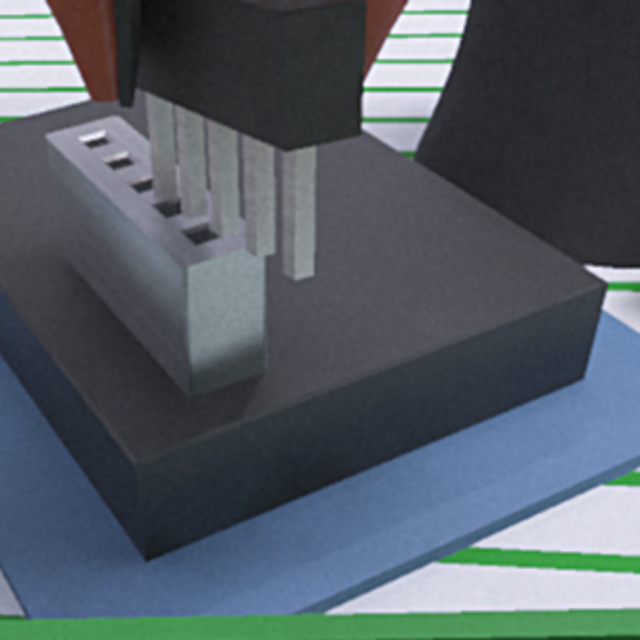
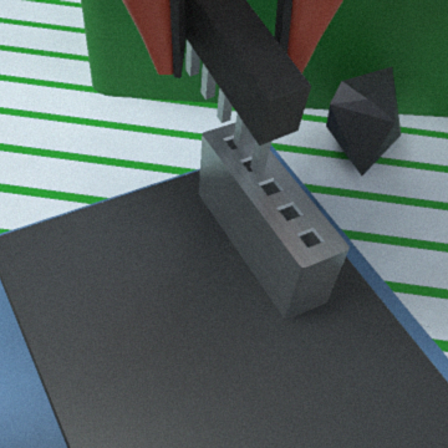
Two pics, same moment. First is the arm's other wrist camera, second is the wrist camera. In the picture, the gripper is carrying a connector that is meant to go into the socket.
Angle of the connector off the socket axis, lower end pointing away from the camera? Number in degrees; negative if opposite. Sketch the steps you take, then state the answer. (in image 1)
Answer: Lower end at (226,232)
20 mm back along its center line: (219,54)
If it were straight, that would be at (220,63)
The difference has a component of 11.6 px farther from the camera
At about 3.59 px/mm, that's 11.6 / 3.59 = 3.2 mm
Its rear end leans asin(3.2 / 20) = 9° that way, so its lower end points closer to the camera
Final answer: -9
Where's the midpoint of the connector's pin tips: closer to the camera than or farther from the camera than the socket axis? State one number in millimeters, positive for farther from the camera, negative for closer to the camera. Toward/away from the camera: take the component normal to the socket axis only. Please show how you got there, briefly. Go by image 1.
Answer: Image 1: lower end at (226,232), socket at (146,183)
Image 2: lower end at (223,118), socket at (270,186)
Let g be the gap along the axis, d the offset away from image 1's camera, and s the offset to the right in image 1
s ≈ 9.8 mm
In image 1 it looks -6.3 mm out along the axis: 0.89 g + 0.45 d - 0.02 s = -6.3
In image 2 it looks 13.4 mm out along the axis: 0.72 g - 0.68 d - 0.16 s = 13.4
Solving: g = 2.8 mm, d = -19.1 mm
Final answer: -19.1
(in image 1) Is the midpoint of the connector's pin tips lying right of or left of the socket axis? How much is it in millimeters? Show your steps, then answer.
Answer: Lower end at (226,232), socket at (146,183)
Gap along the axis ≈ 2.7 mm
Pushed straight in, it lands at (226,252)
Its miss has a component of 75.9 px right
Scale that way ≈ 7.78 px/mm
Offset = 75.9 / 7.78 = 9.8 mm
Final answer: Right, 9.8 mm
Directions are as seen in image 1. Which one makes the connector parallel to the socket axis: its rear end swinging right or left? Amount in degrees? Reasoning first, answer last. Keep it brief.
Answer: Lower end at (226,232)
20 mm back along its center line: (219,54)
If it were straight, that would be at (220,63)
The difference has a component of 0.2 px right
At about 9.26 px/mm, that's 0.2 / 9.26 = 0.0 mm
Its rear end leans asin(0.0 / 20) = 0° that way
Final answer: 0°
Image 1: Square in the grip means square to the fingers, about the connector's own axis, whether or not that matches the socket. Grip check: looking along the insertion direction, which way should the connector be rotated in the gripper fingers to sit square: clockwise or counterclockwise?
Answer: Clockwise
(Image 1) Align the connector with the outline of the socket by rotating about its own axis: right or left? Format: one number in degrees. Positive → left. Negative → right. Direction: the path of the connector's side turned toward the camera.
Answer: 0
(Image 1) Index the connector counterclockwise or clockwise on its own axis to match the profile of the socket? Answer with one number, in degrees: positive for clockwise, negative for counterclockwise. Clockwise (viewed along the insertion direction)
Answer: 0
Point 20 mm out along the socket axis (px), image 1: (132,29)
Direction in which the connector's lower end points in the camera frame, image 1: [0.06, 0.82, 0.57]
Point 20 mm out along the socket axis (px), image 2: (286,111)
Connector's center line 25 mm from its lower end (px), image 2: (234,27)
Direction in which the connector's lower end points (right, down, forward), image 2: [-0.06, 0.41, 0.91]
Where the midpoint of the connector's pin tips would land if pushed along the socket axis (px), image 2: (222,127)
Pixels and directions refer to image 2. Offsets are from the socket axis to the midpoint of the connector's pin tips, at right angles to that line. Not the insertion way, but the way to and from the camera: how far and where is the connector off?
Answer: 17.4 mm too far from the camera
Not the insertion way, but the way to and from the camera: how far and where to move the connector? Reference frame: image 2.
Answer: 17.4 mm closer to the camera
